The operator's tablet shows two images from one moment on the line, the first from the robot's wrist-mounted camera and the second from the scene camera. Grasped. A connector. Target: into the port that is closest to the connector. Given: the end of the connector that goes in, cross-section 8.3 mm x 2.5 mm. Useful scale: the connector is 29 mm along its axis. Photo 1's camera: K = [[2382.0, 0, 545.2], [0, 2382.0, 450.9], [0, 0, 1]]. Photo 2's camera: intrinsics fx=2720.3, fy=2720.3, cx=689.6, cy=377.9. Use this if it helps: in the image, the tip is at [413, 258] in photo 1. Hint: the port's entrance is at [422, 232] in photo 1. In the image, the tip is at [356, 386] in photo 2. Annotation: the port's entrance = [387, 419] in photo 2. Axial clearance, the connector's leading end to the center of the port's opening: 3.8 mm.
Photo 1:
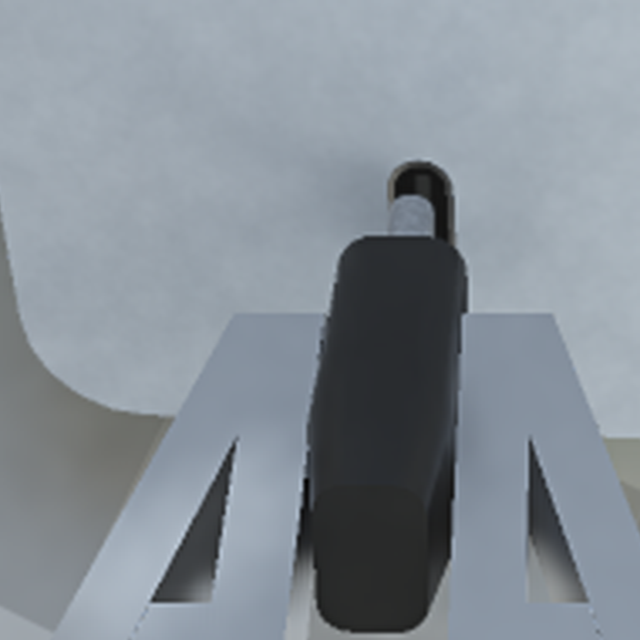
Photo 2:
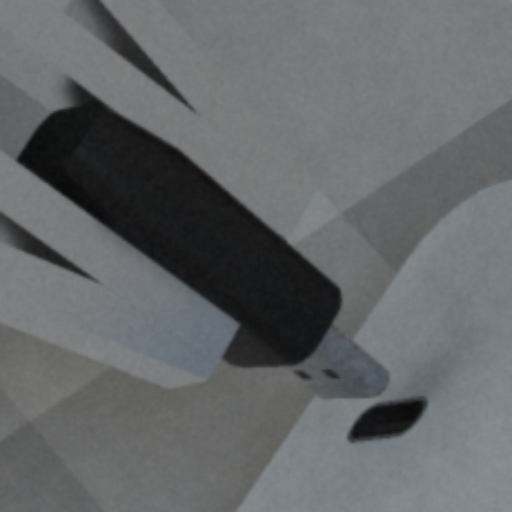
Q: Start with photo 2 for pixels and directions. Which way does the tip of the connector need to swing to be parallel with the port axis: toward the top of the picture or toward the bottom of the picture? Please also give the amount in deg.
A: down, 2 degrees

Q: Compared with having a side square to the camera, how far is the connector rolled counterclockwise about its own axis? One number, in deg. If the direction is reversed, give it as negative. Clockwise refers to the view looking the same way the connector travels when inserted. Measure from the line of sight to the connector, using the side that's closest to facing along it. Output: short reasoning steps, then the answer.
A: Across its tip, its midline runs from [348, 400] to [364, 372]
Square to the camera, that would run from [345, 399] to [367, 373]
So it's rolled about 22° counterclockwise
=> 22

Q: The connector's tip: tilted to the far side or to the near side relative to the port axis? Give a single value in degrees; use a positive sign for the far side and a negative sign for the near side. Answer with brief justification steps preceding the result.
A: Tip at [356, 386]
20 mm back along its center line: [157, 220]
If it were straight, that would be at [158, 204]
The difference has a component of 8.3 px to the near side
At about 3.92 px/mm, that's 8.3 / 3.92 = 2.1 mm
Its tail end leans asin(2.1 / 20) = 6° that way, so its tip points to the far side
=> 6

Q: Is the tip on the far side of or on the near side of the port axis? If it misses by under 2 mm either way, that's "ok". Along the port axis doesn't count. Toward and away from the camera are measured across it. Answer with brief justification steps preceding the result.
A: Photo 2: tip at [356, 386], port at [387, 419]
Photo 1: tip at [413, 258], port at [422, 232]
Let g be the gap along the axis, d the offset away from photo 2's camera, and s the offset downward in photo 2
s ≈ -0.3 mm
In photo 2 it looks 3.3 mm out along the axis: 0.93 g + 0.37 d = 3.3
In photo 1 it looks 1.6 mm out along the axis: 0.55 g + 0.82 d + 0.13 s = 1.6
Solving: g = 3.8 mm, d = -0.5 mm
=> ok
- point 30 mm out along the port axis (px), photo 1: [334, 566]
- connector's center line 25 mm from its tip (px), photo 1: [378, 508]
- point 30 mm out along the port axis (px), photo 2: [89, 146]
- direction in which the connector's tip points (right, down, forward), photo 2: [0.62, 0.58, 0.53]
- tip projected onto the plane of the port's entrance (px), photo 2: [392, 419]
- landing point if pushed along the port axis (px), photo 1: [422, 222]
